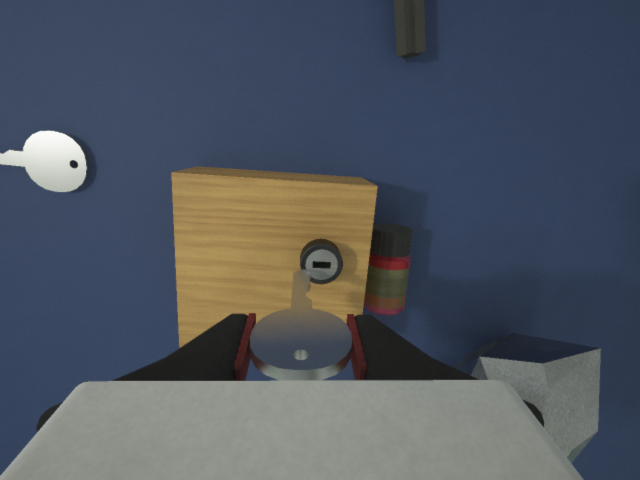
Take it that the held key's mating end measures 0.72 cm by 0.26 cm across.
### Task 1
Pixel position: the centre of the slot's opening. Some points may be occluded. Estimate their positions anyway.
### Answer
(321,264)

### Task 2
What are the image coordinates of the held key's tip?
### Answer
(302,272)

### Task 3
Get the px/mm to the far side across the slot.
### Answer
2.3

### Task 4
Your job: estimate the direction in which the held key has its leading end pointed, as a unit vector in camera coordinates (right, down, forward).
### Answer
[-0.04, -0.34, 0.94]

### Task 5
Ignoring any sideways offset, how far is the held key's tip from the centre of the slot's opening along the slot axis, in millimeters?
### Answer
2.7 mm

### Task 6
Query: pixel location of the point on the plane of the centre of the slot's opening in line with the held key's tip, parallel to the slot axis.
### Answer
(302,270)

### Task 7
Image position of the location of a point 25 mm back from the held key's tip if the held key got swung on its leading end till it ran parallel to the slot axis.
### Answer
(303,300)

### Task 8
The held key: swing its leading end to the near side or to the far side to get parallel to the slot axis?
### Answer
far side

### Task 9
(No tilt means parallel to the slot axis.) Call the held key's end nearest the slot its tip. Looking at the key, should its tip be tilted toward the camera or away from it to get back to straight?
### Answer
away

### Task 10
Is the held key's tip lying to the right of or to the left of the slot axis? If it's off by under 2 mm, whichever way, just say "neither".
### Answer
left

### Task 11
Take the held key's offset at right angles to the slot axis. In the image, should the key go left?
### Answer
No

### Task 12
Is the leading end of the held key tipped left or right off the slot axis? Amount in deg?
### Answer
1° right

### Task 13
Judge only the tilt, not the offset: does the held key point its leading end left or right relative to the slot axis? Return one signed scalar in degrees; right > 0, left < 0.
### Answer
1

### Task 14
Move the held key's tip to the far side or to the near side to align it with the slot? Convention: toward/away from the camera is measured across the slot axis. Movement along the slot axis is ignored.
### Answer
near side

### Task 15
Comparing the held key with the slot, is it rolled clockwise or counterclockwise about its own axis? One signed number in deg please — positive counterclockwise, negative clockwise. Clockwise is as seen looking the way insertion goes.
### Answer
2

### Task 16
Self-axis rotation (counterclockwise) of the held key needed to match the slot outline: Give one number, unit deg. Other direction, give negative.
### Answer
-2
